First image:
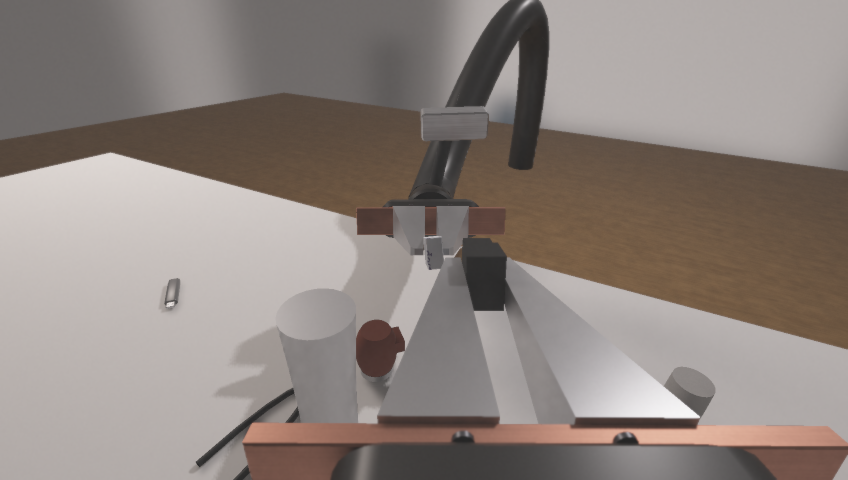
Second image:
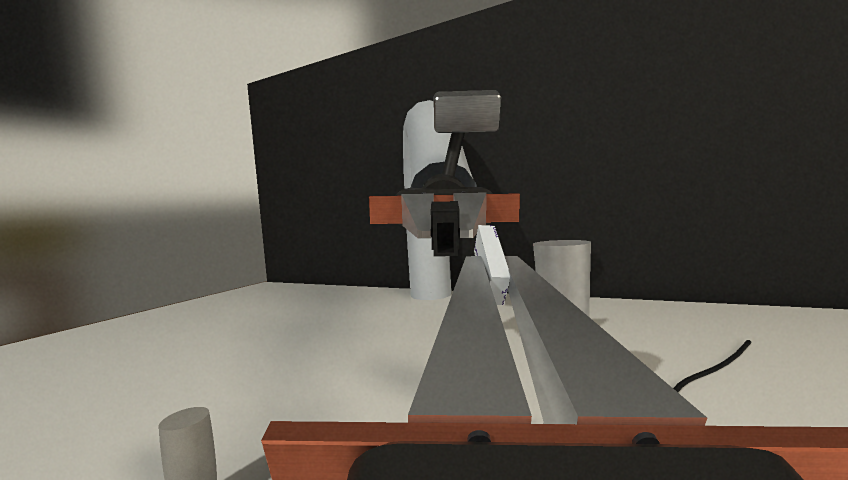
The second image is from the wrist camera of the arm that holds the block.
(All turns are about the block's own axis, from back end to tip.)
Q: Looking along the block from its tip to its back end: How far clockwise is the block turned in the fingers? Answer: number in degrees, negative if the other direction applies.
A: -6
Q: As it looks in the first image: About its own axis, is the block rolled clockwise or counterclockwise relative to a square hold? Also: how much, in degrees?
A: Counterclockwise, 6°
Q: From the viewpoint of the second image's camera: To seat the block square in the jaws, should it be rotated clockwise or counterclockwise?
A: Counterclockwise
